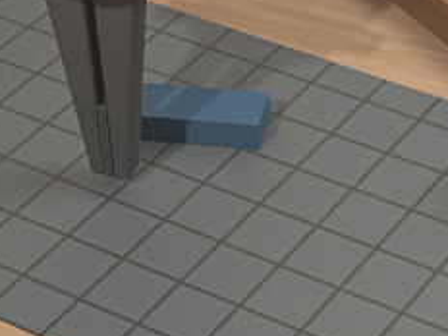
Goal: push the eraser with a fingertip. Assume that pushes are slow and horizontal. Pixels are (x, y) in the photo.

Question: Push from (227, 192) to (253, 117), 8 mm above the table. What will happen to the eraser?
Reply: It slides, and turns counterclockwise by about 30° (seen from above).
